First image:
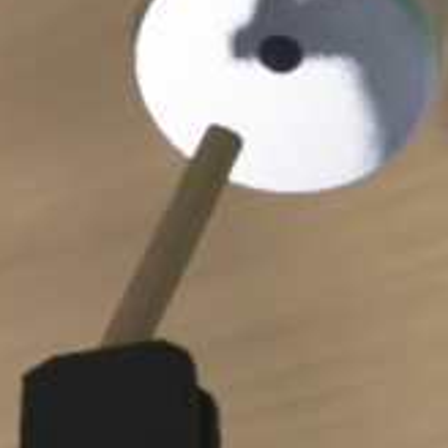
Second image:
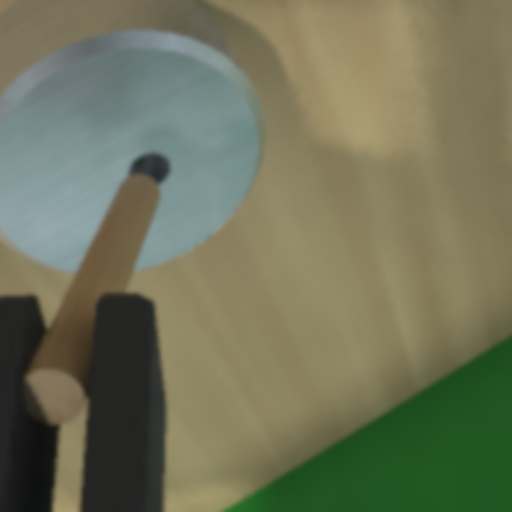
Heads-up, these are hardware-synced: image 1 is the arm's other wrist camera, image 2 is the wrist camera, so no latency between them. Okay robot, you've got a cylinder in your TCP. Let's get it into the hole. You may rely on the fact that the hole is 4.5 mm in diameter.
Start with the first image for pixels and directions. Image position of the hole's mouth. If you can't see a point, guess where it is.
(280,55)
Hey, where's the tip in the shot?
(225,135)
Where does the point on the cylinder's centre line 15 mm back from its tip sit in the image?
(159,271)
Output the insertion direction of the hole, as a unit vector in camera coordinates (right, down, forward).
[0.24, -0.67, 0.70]
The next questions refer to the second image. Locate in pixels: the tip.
(139,194)
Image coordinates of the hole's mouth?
(149,170)
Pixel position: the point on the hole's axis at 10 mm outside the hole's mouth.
(173,230)
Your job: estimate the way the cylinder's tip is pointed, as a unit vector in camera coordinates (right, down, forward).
[0.07, -0.59, 0.80]
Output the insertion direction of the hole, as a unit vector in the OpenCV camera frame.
[-0.28, -0.78, 0.57]
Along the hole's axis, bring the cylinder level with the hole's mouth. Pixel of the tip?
(119,141)
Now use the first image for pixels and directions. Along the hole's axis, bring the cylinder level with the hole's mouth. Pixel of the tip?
(242,82)
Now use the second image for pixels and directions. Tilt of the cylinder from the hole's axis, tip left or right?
Right
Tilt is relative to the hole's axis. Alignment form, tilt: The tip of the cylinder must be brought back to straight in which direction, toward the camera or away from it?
The tip must be brought back 23° toward the camera.
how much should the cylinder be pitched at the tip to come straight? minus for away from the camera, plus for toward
+23°
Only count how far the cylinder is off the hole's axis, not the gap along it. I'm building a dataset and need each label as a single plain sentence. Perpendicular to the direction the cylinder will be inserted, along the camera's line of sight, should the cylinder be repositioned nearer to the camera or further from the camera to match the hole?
It should be repositioned further from the camera.
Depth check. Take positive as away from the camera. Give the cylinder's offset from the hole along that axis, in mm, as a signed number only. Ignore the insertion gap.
-5
